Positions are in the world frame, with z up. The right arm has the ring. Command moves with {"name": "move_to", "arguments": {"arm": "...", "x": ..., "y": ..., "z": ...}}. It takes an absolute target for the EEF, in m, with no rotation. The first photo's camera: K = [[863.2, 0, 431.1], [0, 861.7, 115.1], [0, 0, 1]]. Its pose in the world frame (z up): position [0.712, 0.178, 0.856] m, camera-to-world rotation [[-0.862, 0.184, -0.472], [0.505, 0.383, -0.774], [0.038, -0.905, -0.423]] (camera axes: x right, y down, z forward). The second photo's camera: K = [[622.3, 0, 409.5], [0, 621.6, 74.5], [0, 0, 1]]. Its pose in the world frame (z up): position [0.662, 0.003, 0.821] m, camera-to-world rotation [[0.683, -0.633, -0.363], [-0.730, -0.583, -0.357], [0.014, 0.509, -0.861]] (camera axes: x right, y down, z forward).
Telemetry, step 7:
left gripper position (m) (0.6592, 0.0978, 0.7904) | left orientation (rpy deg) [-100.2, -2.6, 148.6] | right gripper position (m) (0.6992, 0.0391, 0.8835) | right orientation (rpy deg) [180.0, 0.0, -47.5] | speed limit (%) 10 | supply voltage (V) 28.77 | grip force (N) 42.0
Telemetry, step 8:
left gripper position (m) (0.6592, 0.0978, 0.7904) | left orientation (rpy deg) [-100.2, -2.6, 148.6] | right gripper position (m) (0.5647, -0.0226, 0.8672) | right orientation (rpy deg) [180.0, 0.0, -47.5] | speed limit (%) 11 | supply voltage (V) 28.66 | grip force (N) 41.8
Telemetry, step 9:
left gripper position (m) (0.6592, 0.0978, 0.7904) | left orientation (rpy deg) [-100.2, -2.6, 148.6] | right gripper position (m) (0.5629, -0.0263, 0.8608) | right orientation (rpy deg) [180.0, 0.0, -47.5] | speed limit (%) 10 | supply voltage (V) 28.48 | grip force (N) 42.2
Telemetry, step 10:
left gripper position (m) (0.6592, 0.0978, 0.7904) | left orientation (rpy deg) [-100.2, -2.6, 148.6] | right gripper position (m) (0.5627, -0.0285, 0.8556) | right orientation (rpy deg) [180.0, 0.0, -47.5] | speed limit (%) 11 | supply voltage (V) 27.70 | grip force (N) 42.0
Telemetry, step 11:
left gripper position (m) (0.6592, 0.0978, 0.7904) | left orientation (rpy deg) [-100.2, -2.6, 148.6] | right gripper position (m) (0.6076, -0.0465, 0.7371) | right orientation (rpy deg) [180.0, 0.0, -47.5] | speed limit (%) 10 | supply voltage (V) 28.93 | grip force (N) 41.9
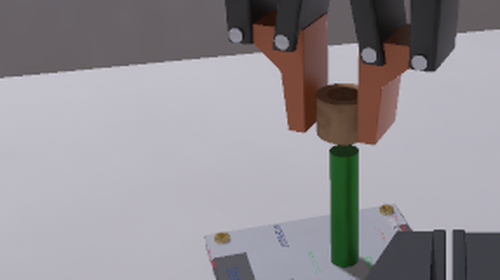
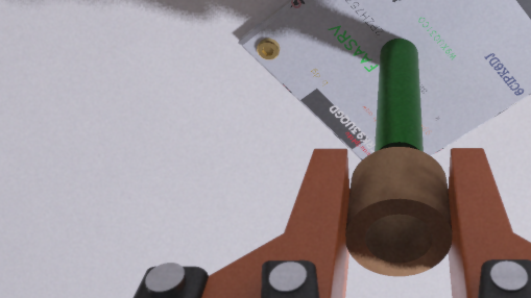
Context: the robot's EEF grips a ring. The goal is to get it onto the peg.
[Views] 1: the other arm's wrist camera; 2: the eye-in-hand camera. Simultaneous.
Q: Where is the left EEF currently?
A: (0.6592, 0.0978, 0.7904)
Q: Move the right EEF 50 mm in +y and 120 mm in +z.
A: {"name": "move_to", "arguments": {"arm": "right", "x": 0.6076, "y": 0.0035, "z": 0.8571}}
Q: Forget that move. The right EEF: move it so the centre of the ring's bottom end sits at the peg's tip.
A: {"name": "move_to", "arguments": {"arm": "right", "x": 0.6077, "y": -0.0464, "z": 0.7308}}
